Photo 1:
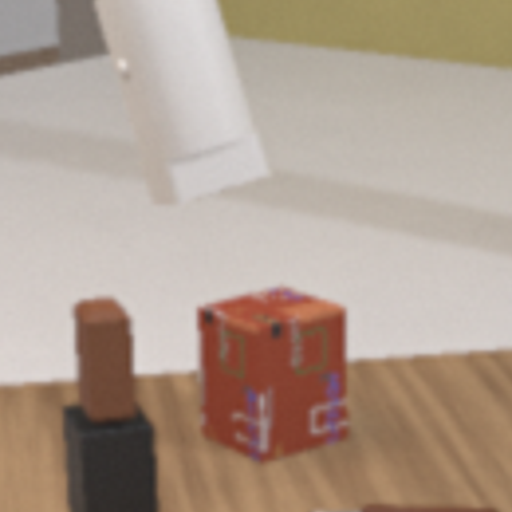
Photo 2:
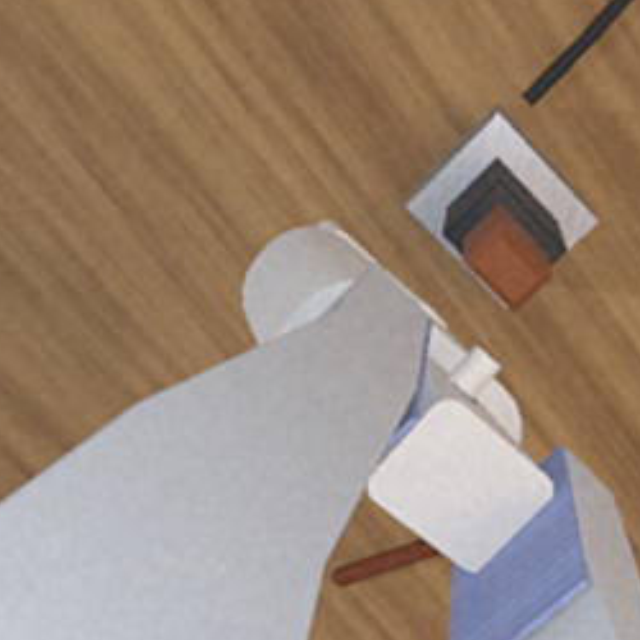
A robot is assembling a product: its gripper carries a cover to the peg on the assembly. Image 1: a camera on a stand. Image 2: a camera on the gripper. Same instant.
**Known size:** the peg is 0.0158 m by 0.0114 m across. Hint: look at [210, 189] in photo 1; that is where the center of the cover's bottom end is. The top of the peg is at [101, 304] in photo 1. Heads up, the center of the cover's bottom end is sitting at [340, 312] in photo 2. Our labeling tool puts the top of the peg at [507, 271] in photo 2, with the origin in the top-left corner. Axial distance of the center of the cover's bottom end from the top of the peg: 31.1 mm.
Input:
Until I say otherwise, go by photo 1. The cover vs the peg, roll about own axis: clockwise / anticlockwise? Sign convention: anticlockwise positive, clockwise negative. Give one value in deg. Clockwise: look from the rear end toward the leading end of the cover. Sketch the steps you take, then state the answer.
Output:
Across its leading end, its midline runs from [164, 204] to [255, 175]
Matched to the peg, that would run from [163, 204] to [255, 175]
So it's rolled about 1° anticlockwise
Answer: 1
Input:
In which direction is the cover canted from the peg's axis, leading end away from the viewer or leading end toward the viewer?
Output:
Toward
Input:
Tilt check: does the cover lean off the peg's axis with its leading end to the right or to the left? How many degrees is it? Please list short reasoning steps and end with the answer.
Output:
Leading end at [210, 189]
30 mm back along its center line: [173, 65]
If it were straight, that would be at [205, 62]
The difference has a component of 32.1 px to the left
At about 4.35 px/mm, that's 32.1 / 4.35 = 7.4 mm
Its rear end leans asin(7.4 / 30) = 14° that way, so its leading end points to the right
Answer: Right, 14°
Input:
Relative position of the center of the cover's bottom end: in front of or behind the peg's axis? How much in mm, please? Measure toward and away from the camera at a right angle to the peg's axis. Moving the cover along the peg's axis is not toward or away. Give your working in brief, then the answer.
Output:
Photo 1: leading end at [210, 189], peg at [101, 304]
Photo 2: leading end at [340, 312], peg at [507, 271]
Let g be the gap along the axis, d the offset away from photo 1's camera, and s the offset to the right in photo 1
s ≈ 27.0 mm
In photo 1 it looks 25.3 mm out along the axis: 0.96 g + 0.28 d - 0.01 s = 25.3
In photo 2 it looks 4.6 mm out along the axis: 0.22 g + 0.88 d + 0.42 s = 4.6
Solving: g = 31.1 mm, d = -15.4 mm
Answer: In front, 15.4 mm
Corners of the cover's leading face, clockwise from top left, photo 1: [151, 204], [240, 175], [271, 175], [177, 205]
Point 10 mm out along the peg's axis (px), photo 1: [99, 264]
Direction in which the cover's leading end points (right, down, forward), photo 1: [0.29, 0.95, 0.14]
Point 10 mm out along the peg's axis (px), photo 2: [508, 282]
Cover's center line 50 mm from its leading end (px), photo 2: [402, 401]
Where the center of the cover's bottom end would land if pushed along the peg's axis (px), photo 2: [358, 274]
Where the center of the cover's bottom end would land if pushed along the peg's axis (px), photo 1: [214, 317]
